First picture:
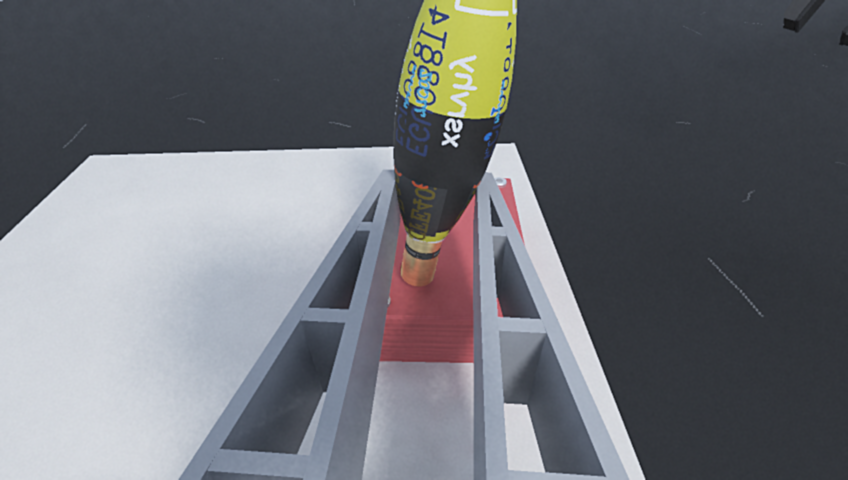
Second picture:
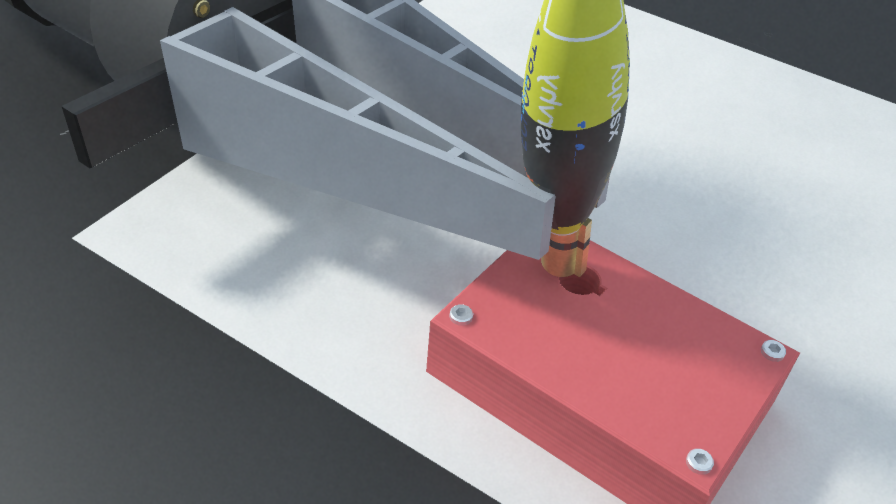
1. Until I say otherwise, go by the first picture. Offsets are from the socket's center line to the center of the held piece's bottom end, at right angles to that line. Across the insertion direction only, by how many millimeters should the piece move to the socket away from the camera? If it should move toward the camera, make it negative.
+6.0 mm
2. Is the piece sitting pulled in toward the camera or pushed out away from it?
Pulled in toward the camera, 6.0 mm.
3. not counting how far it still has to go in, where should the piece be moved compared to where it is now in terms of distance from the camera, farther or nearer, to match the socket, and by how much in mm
farther, 6.0 mm
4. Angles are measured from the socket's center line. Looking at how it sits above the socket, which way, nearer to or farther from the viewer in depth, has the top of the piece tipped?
Toward the viewer
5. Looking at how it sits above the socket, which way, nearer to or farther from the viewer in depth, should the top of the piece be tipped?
Away from the viewer
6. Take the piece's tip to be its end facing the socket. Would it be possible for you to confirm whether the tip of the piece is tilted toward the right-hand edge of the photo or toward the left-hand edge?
It is tilted toward the left-hand edge.
